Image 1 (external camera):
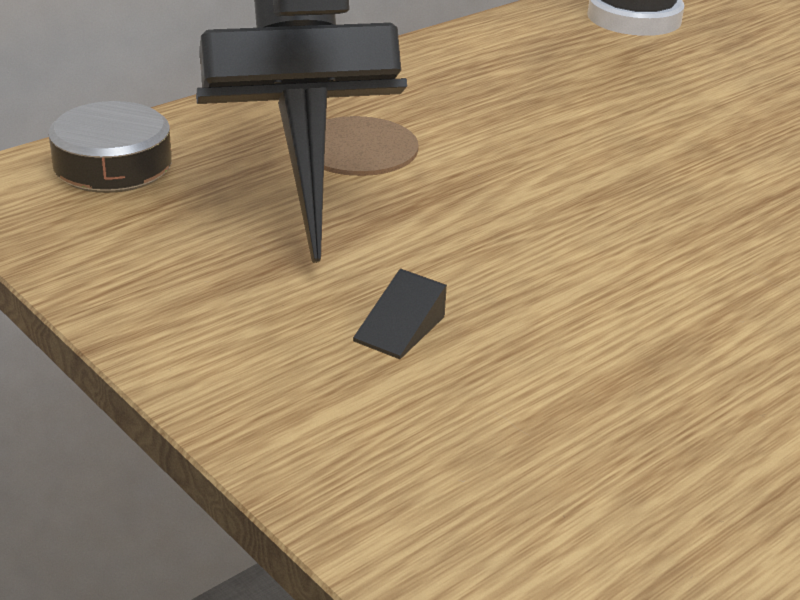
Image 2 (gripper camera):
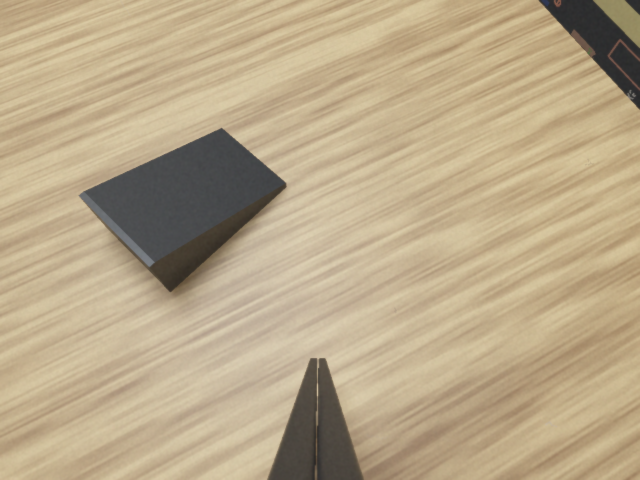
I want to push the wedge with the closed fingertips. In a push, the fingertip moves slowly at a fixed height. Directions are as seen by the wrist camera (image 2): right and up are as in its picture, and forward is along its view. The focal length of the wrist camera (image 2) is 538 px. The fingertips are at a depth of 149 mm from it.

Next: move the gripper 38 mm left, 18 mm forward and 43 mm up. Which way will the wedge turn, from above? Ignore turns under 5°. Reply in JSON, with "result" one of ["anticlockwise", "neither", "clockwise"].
{"result": "neither"}
